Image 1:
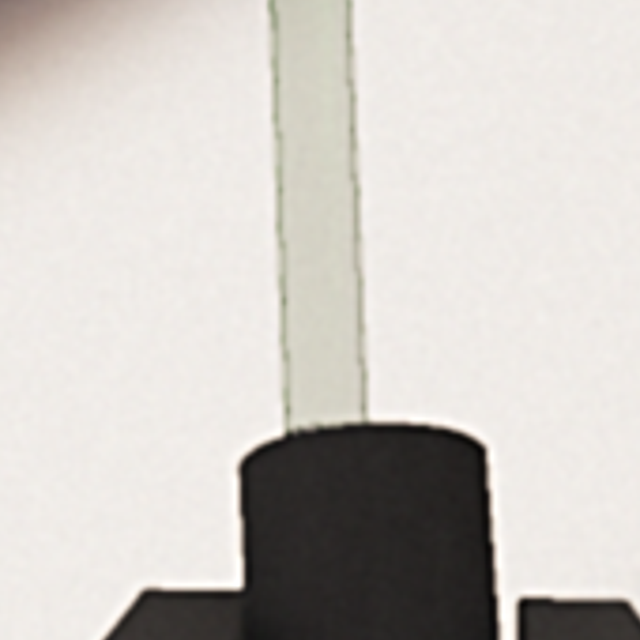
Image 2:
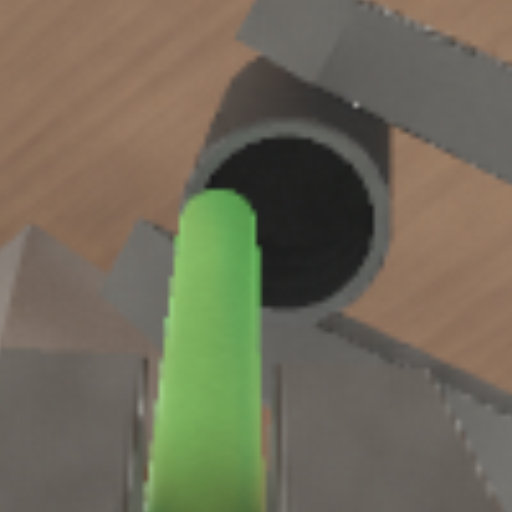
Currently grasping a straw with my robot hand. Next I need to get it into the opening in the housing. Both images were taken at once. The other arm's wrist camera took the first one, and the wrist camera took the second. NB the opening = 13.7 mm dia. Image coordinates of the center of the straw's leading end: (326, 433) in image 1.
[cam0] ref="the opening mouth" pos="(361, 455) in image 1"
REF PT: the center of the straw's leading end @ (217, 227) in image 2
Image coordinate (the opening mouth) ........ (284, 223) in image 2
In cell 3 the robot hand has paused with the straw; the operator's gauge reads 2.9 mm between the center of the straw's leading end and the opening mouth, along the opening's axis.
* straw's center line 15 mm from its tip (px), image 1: (318, 220)
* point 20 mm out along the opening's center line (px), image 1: (344, 167)
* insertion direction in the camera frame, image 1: [0.04, 0.98, -0.21]
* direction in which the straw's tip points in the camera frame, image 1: [0.02, 0.98, -0.18]
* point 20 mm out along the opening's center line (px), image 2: (276, 267)
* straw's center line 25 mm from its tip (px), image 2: (215, 285)
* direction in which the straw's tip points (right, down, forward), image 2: [0.14, -0.20, 0.97]
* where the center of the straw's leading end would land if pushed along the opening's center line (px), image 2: (219, 221)
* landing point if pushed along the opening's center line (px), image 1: (328, 475)

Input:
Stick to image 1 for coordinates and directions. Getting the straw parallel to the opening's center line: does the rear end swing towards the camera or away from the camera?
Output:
away

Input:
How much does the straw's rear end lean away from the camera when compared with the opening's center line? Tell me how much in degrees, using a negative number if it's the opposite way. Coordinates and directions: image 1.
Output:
-2

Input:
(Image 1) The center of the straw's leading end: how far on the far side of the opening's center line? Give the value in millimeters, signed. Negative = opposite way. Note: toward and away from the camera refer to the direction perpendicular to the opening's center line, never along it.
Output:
+4.5

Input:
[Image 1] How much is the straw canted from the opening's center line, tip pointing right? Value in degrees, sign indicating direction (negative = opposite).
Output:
-1

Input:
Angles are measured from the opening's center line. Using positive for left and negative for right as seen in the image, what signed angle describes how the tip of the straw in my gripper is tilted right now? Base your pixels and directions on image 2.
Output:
2°
